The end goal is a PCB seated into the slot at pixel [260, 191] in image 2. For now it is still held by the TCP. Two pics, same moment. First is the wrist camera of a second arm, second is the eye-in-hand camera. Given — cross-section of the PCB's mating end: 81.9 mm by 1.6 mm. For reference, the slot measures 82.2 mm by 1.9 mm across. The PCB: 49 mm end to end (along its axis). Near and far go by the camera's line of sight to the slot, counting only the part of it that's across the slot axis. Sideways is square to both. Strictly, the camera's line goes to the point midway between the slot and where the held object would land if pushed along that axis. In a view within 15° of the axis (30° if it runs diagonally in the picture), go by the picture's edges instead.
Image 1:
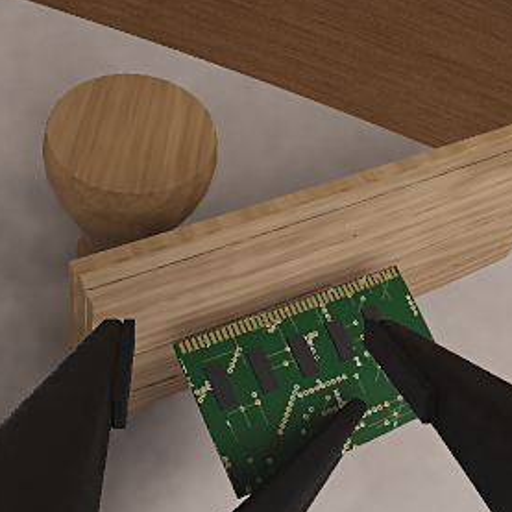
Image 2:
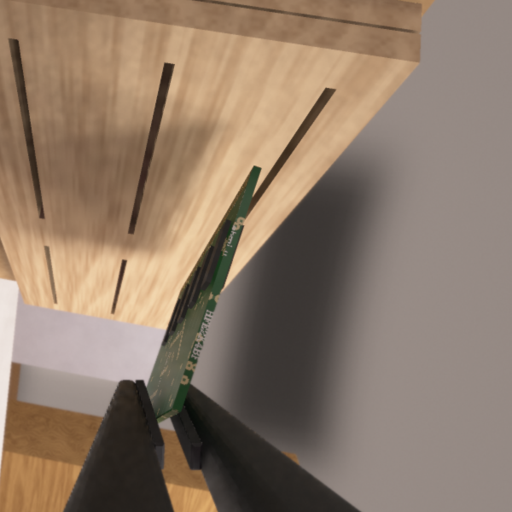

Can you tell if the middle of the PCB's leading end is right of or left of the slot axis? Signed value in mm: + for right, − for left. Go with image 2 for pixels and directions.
-10
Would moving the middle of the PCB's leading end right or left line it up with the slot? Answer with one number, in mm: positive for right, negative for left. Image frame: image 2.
10
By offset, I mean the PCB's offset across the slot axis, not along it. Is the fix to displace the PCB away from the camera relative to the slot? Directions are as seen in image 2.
No
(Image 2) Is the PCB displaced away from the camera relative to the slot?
Yes
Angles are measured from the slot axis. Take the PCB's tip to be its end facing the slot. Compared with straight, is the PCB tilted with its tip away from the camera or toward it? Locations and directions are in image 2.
It's tilted with its tip away from the camera.
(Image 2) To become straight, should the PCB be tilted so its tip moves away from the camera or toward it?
It should be tilted so its tip moves toward the camera.
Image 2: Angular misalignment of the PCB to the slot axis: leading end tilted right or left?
right
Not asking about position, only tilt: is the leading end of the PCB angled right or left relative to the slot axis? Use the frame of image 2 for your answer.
right
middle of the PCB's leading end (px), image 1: [292, 303]
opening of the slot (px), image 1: [247, 273]
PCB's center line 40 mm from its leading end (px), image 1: [346, 418]
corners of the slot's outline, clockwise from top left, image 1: [128, 312], [353, 235], [351, 238], [127, 315]
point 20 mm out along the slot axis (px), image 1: [279, 326]
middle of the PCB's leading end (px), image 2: [210, 244]
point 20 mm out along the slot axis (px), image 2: [251, 269]
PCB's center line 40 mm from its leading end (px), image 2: [160, 389]
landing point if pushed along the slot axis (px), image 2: [215, 206]
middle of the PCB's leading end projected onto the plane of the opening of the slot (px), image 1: [276, 276]
